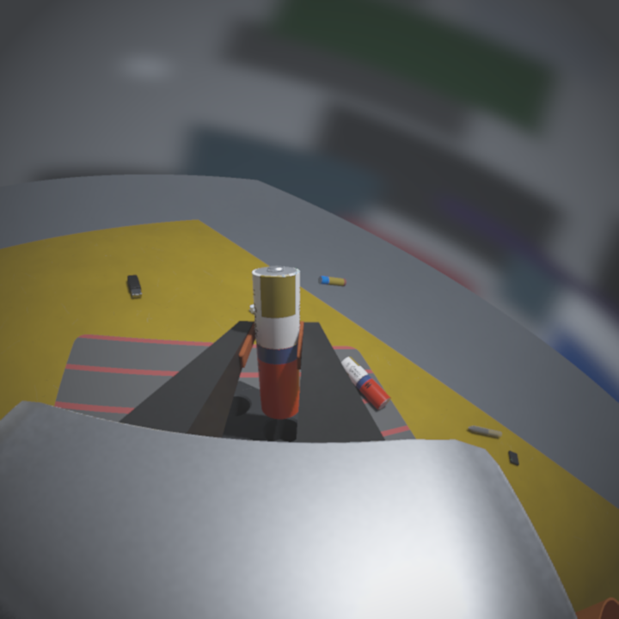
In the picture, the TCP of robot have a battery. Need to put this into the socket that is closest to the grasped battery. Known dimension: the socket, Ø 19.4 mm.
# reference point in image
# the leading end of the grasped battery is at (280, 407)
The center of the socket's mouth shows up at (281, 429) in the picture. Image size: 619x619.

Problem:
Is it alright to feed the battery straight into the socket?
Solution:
Yes. It's lined up and straight, so guide it straight in.
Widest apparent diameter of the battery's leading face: 38 px
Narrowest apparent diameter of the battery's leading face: 23 px
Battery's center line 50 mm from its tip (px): (276, 307)
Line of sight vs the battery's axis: 52°
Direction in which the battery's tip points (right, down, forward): [-0.01, 0.94, 0.33]
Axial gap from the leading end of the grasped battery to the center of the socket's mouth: 14 mm
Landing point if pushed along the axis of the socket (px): (281, 429)
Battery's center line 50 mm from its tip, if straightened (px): (276, 307)
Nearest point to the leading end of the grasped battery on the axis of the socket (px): (280, 407)
